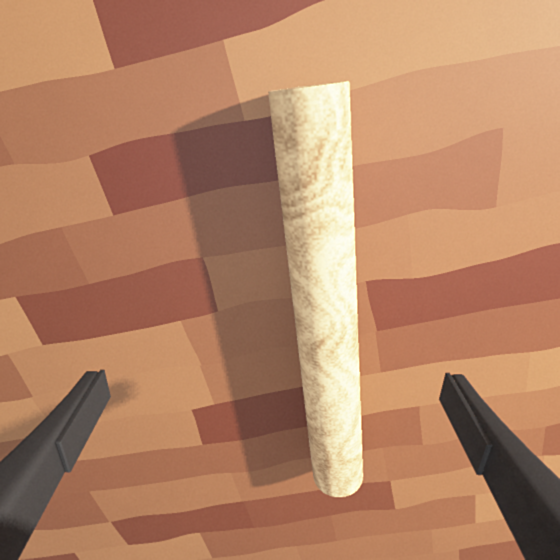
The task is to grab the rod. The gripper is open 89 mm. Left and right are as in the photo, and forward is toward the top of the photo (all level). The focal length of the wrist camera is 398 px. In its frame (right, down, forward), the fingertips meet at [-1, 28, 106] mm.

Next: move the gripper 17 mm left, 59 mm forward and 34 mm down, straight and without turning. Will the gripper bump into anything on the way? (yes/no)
no

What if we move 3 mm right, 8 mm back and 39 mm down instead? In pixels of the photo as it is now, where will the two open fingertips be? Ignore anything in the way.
[163, 327] and [407, 329]

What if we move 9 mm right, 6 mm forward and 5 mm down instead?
[143, 353] and [472, 356]

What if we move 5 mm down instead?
[115, 370] and [435, 373]

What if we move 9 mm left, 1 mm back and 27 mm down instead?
[113, 330] and [384, 333]

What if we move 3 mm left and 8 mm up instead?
[85, 404] and [442, 407]
